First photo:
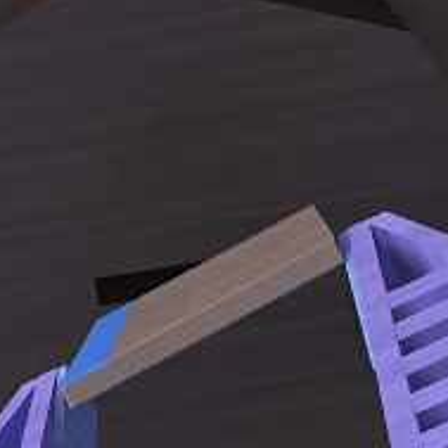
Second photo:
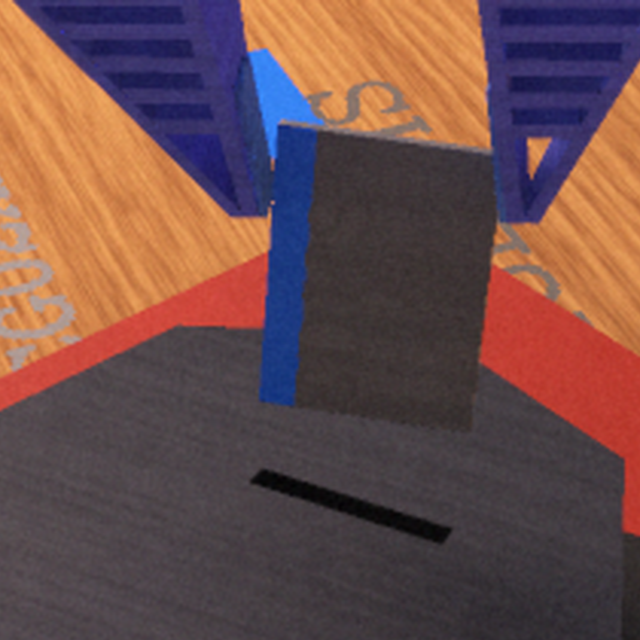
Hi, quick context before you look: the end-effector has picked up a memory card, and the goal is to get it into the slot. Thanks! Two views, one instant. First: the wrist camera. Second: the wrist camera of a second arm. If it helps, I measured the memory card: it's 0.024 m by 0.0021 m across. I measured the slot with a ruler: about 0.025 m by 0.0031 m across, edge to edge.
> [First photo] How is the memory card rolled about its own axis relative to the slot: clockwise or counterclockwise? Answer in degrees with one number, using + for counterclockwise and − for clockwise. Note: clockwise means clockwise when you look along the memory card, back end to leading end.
18.2

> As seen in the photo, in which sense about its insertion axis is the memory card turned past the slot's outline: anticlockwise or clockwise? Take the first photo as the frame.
anticlockwise

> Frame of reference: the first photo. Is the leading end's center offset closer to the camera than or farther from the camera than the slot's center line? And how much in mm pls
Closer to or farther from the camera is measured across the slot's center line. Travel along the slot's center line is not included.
4.0 mm closer

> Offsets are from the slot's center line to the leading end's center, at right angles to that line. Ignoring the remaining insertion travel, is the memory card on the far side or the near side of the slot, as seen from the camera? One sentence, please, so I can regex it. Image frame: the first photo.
It is on the near side.

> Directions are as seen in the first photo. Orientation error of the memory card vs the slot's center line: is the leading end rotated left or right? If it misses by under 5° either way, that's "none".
none

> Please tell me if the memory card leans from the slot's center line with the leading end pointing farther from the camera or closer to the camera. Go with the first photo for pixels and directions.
farther

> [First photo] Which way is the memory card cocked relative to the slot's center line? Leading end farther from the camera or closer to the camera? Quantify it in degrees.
13.1° farther
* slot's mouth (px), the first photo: (213, 273)
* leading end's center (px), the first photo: (210, 271)
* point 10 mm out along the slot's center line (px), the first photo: (215, 309)
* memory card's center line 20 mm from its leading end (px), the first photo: (206, 301)
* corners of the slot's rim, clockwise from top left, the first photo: (94, 278), (327, 239), (332, 268), (99, 306)
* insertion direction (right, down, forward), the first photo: [0.04, -0.07, 1.00]
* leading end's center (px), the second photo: (365, 414)
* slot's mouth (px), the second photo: (350, 505)
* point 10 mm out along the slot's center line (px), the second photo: (347, 436)
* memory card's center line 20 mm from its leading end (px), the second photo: (381, 245)
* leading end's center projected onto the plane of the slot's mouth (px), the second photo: (367, 486)
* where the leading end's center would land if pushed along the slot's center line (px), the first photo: (207, 236)

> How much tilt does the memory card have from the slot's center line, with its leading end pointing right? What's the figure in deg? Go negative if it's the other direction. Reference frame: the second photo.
-6.5

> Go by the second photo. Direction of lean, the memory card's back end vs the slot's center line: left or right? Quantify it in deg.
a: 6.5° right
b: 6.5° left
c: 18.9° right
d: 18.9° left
a
